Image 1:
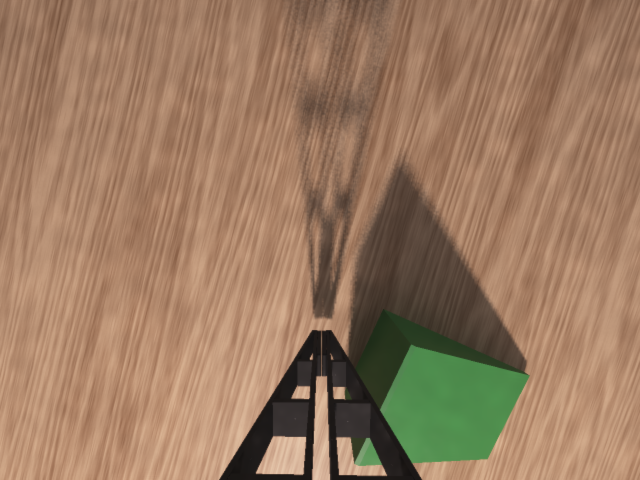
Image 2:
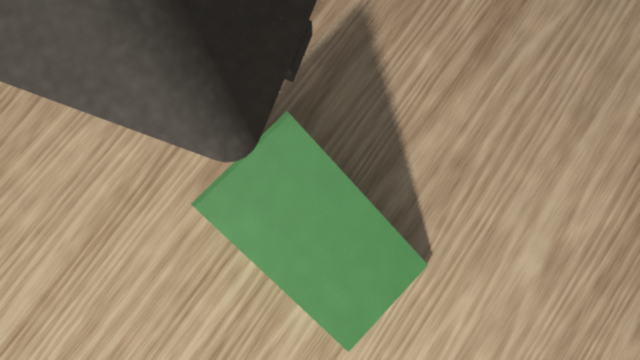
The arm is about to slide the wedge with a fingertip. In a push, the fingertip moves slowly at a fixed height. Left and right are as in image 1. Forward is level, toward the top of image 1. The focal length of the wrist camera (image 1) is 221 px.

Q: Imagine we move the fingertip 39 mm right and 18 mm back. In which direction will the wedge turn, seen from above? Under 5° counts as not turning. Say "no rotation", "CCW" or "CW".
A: no rotation
